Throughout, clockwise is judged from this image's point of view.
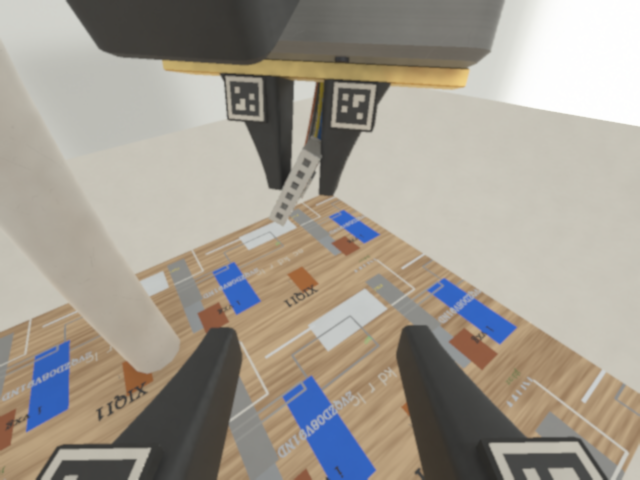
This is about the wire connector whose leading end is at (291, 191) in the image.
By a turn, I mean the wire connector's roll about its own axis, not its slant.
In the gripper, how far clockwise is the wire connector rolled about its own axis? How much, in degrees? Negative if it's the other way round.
26
